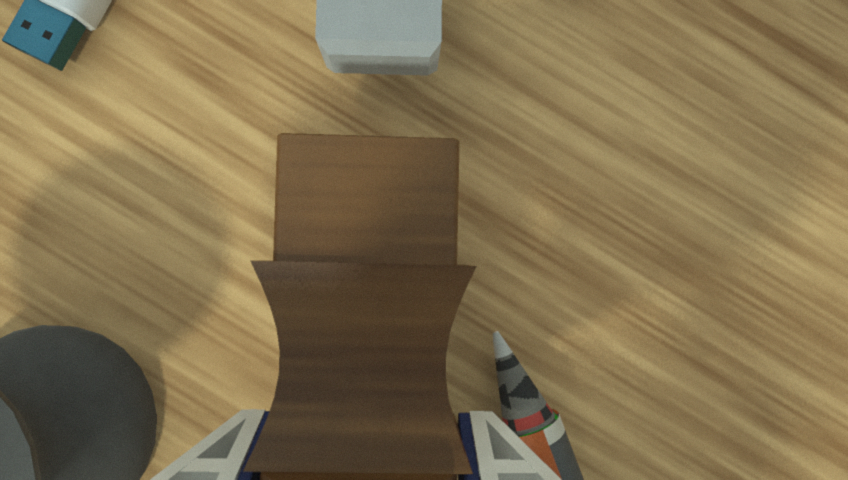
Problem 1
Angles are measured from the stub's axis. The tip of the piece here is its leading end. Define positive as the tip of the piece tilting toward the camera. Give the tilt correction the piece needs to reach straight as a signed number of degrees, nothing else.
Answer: -2
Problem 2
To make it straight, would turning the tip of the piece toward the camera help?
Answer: No
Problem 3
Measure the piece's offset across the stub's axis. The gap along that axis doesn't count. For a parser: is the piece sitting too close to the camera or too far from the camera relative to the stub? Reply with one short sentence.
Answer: It is too close to the camera.
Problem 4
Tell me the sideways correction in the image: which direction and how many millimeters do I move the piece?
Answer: Right, 1.1 mm
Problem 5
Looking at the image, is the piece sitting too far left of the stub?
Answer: Yes
